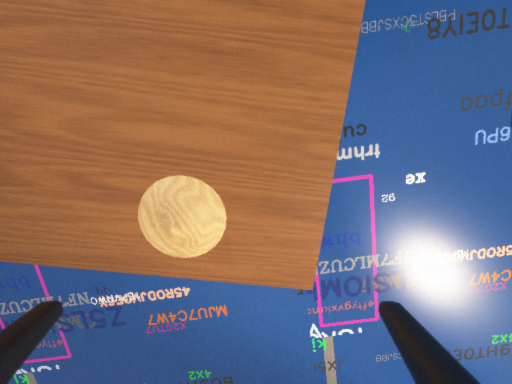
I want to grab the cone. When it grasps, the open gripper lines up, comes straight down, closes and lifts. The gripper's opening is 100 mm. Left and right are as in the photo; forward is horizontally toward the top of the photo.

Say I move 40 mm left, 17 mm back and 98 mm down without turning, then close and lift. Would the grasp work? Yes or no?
No

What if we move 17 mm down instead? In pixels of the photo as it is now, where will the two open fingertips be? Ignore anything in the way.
(89, 278) and (361, 278)

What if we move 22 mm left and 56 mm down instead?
(82, 233) and (290, 234)
